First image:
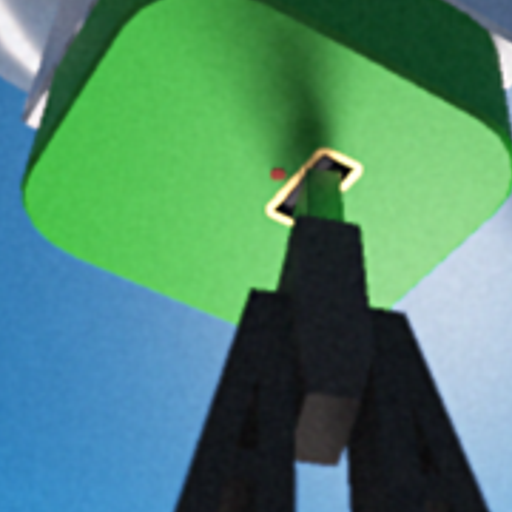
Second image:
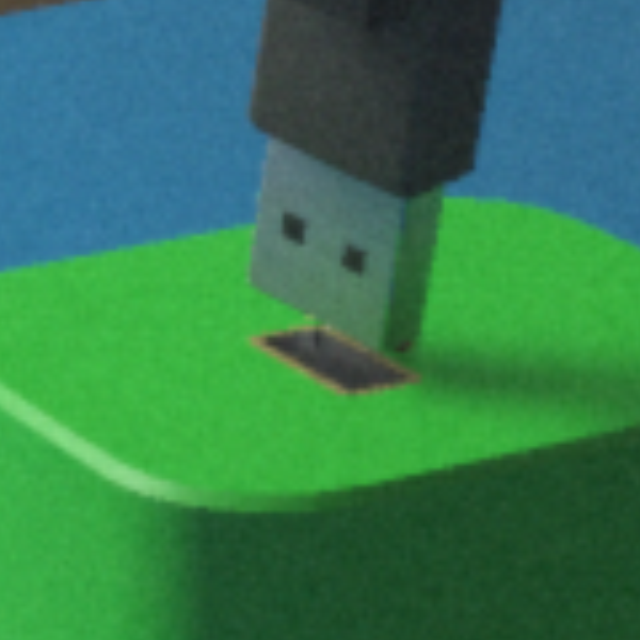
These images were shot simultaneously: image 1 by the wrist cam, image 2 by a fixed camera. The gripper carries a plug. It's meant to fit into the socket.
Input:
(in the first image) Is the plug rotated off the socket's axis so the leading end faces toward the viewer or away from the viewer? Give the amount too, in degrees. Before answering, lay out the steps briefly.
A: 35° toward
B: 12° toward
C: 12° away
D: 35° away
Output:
Leading end at (312, 209)
30 mm back along its center line: (320, 370)
If it were straight, that would be at (306, 409)
The difference has a component of 34.9 px toward the viewer
At about 5.53 px/mm, that's 34.9 / 5.53 = 6.3 mm
Its back end leans asin(6.3 / 30) = 12° that way, so its leading end points away from the viewer
Answer: C

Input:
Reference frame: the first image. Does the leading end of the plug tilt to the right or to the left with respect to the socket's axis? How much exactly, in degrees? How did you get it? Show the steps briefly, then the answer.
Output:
Leading end at (312, 209)
30 mm back along its center line: (320, 370)
If it were straight, that would be at (306, 409)
The difference has a component of 12.6 px to the right
At about 9.58 px/mm, that's 12.6 / 9.58 = 1.3 mm
Its back end leans asin(1.3 / 30) = 2° that way, so its leading end points to the left
Answer: 2° left

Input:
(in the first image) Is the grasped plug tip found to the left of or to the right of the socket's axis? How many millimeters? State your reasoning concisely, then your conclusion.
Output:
Leading end at (312, 209), socket at (313, 190)
Gap along the axis ≈ 3.4 mm
Pushed straight in, it lands at (313, 190)
Its miss has a component of 0.3 px to the right
Scale that way ≈ 7.92 px/mm
Offset = 0.3 / 7.92 = 0.0 mm
Answer: 0.0 mm

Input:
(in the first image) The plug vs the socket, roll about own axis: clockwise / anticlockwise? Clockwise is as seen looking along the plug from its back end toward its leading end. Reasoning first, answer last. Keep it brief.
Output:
Across its leading end, its midline runs from (295, 206) to (330, 212)
Matched to the socket, that would run from (297, 201) to (327, 217)
So it's rolled about 21° anticlockwise
Answer: anticlockwise
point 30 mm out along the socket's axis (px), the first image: (306, 383)
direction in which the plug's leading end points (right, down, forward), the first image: [-0.03, -0.56, 0.83]
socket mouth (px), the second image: (333, 359)
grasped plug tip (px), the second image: (332, 311)
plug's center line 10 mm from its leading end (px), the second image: (354, 177)
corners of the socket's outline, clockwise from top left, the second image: (256, 340), (317, 328), (412, 380), (349, 393)
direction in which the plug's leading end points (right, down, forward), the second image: [-0.13, 0.95, 0.29]
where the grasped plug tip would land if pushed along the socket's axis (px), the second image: (333, 359)
